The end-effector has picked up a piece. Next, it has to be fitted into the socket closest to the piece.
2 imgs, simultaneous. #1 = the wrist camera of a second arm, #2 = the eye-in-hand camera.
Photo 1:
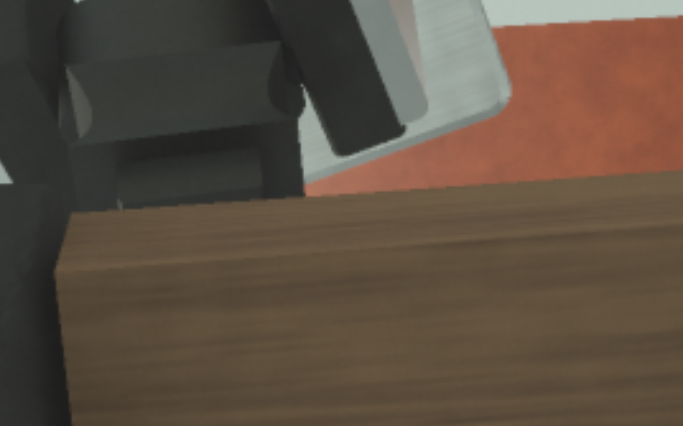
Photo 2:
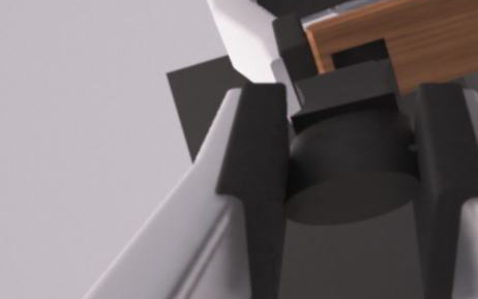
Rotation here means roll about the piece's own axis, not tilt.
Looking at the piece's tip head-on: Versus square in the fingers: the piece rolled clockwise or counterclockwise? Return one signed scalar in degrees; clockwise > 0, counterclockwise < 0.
16

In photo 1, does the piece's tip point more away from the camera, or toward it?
Toward

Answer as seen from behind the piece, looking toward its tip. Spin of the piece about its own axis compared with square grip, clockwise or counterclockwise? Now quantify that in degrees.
16° counterclockwise
